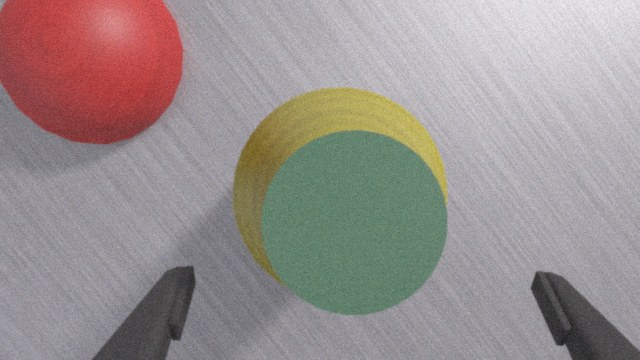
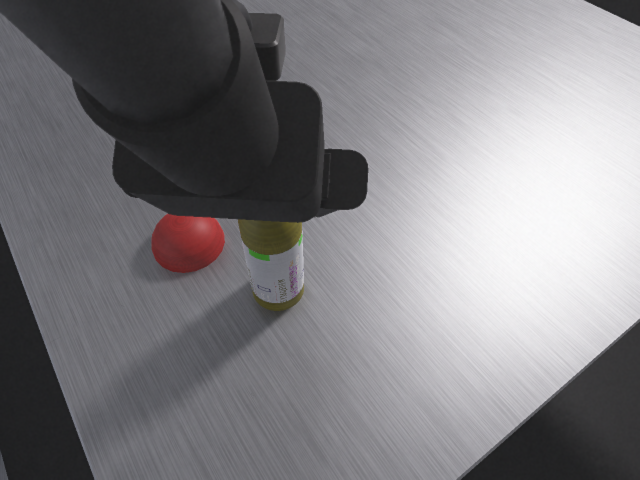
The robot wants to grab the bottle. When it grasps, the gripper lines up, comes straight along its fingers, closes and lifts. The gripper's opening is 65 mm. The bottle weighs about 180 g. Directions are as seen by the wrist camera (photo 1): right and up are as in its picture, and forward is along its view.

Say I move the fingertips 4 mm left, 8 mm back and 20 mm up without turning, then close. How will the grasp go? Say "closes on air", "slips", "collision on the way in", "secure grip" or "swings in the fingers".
secure grip

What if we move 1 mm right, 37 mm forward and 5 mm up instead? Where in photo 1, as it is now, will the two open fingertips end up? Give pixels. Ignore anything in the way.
(231, 230) and (478, 234)

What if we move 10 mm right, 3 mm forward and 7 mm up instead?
(248, 236) and (575, 241)

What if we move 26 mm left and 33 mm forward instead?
(122, 251) and (378, 255)

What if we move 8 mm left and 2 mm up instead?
(153, 262) and (491, 268)

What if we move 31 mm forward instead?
(224, 251) and (483, 255)

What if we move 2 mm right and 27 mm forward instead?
(229, 253) and (496, 258)

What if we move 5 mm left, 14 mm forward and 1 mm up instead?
(189, 256) and (485, 260)
